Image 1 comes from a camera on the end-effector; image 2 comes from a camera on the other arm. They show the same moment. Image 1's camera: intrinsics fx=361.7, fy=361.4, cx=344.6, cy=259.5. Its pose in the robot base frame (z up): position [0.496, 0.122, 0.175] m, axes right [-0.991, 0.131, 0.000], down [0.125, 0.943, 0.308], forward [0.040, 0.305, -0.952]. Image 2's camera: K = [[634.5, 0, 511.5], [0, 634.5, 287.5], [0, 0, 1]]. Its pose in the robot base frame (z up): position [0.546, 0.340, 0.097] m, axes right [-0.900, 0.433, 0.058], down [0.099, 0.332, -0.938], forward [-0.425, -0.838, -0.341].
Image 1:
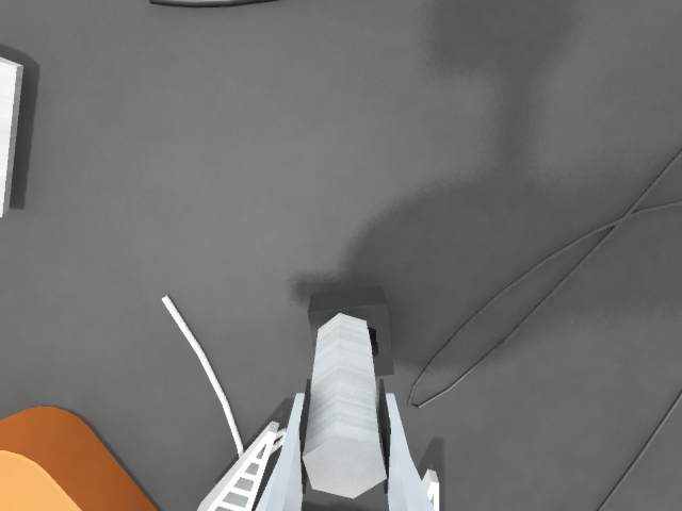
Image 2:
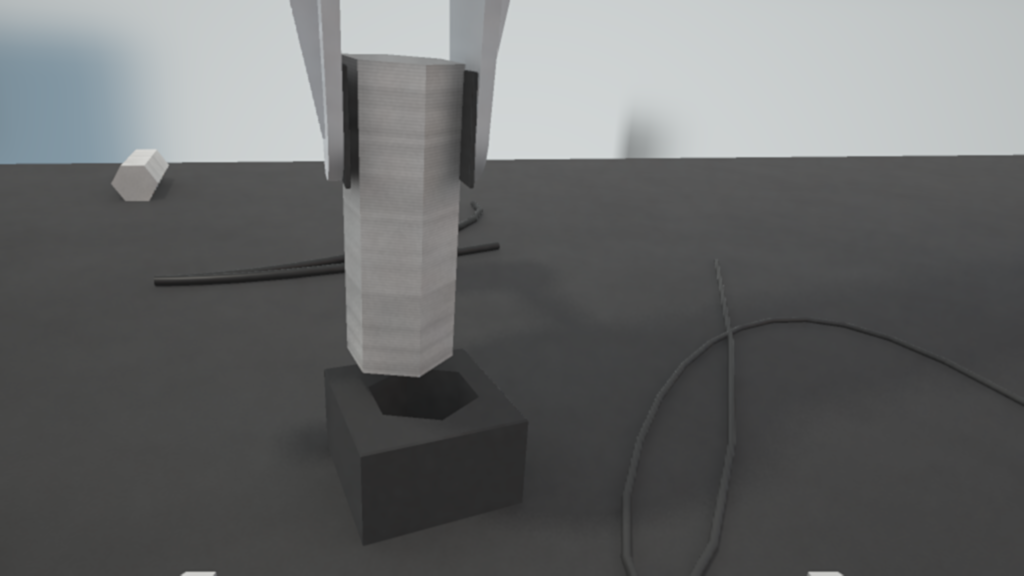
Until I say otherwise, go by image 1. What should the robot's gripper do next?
Tilt the gripped peg's rear end 3.0 degrees toward the viewer, pivoting on its tip. Twist it 3.4 degrees clockwise, as seen from its rear end. Shift the gripped peg 4.0 mm to the right and 8.3 mm away from the viewer. Then guide it straight in.
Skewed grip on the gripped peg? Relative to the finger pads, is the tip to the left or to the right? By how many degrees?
left, 0.1 degrees
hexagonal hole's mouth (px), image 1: x=353, y=344
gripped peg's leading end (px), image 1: x=344, y=337
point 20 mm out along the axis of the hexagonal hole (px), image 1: x=354, y=369
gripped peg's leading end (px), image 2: x=399, y=351
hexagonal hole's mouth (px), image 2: x=423, y=391
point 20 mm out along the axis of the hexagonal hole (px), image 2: x=424, y=313
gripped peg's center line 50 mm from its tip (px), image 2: x=401, y=142
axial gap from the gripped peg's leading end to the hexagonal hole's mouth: 7.0 mm
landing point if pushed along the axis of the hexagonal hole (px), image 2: x=400, y=377
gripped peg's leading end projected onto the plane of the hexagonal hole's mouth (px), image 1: x=344, y=329
